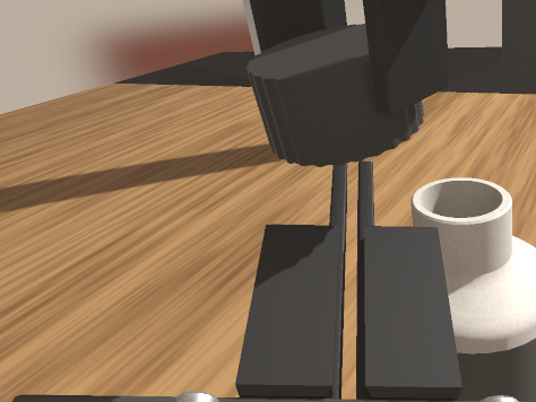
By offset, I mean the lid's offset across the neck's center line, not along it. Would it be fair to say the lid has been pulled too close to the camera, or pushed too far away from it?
pulled
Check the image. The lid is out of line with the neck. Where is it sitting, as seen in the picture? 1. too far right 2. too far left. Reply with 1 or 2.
2
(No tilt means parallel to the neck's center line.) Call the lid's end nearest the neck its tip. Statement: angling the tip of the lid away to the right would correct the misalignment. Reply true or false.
false
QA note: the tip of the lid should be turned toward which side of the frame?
Left
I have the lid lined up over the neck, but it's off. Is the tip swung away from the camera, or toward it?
Away from the camera.
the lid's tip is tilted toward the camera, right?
no
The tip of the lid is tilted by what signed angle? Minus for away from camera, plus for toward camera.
-7°
